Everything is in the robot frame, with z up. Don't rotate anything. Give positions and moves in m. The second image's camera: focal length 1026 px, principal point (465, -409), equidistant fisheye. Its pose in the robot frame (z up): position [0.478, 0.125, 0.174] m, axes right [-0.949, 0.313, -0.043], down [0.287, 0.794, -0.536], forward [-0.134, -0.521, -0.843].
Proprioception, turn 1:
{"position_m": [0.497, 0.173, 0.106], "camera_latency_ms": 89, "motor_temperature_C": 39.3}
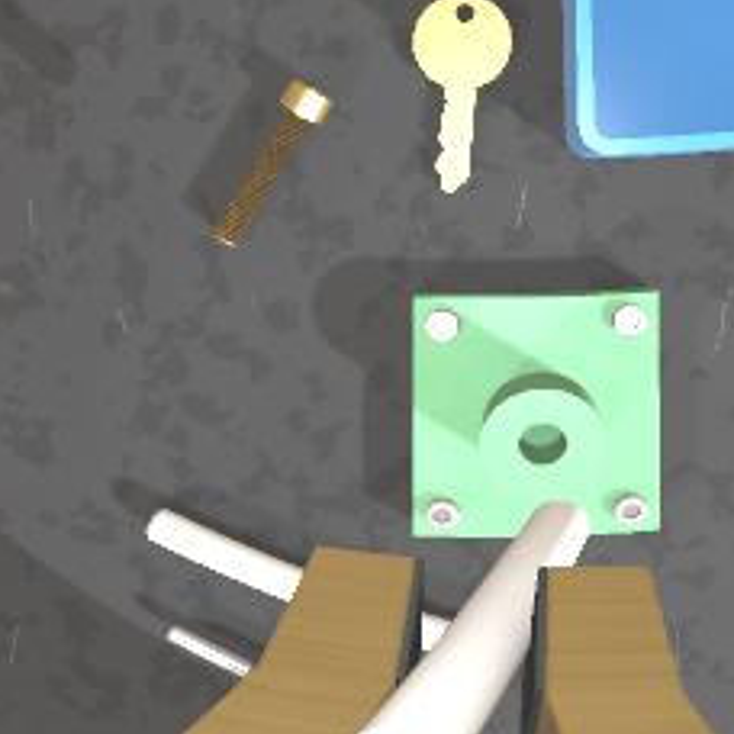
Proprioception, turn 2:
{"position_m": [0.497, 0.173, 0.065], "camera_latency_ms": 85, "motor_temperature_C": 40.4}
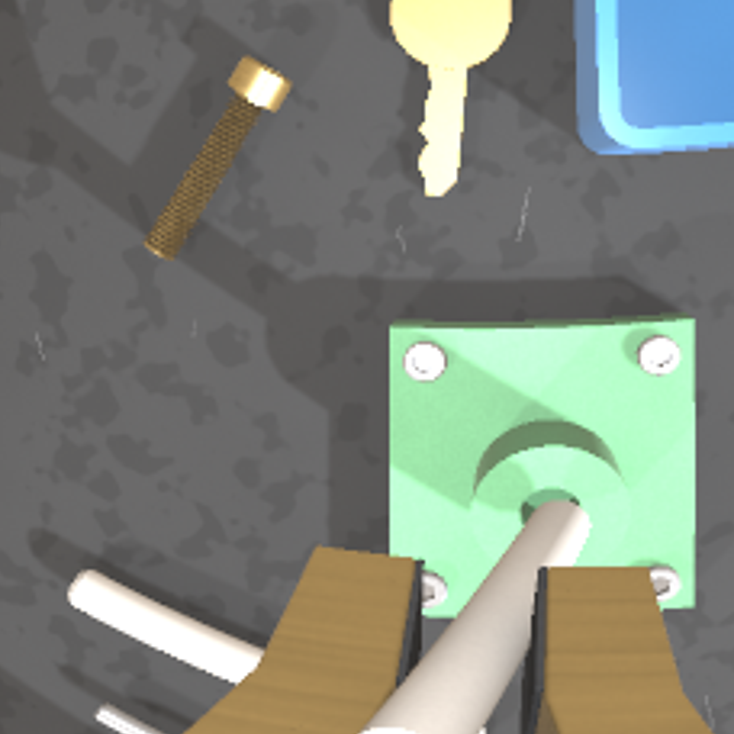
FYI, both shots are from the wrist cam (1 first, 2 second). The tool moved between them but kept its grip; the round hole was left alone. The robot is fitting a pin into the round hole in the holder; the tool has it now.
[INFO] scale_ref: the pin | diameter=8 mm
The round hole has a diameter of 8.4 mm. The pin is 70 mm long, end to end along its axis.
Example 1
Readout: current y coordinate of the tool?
0.173
